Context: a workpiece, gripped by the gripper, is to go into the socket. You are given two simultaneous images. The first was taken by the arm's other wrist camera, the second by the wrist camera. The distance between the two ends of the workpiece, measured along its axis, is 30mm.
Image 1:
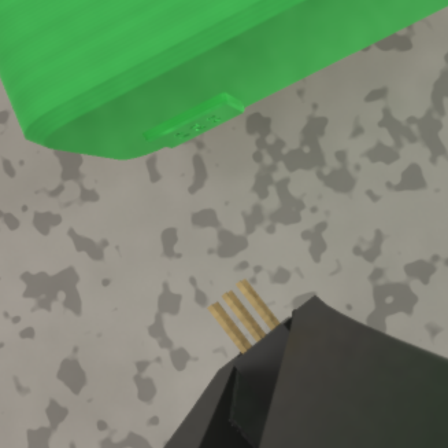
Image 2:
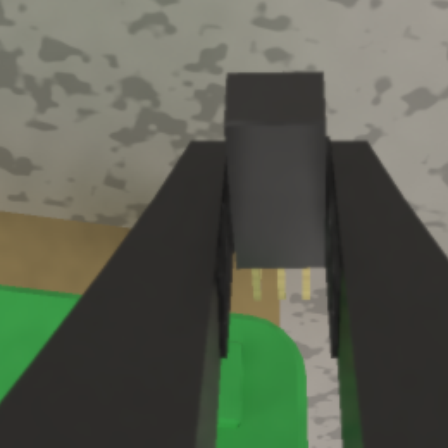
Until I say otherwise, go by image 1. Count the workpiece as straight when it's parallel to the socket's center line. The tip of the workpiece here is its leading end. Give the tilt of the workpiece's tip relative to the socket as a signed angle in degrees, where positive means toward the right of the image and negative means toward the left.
-14°

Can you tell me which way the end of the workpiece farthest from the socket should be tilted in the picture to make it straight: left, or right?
Left

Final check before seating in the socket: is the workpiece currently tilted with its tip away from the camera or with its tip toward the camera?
It is tilted with its tip 3° away from the camera.

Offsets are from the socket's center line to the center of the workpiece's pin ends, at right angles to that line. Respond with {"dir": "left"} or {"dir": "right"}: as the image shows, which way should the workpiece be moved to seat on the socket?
{"dir": "right"}

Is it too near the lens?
No

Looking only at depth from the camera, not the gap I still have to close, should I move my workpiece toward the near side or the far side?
Toward the near side.
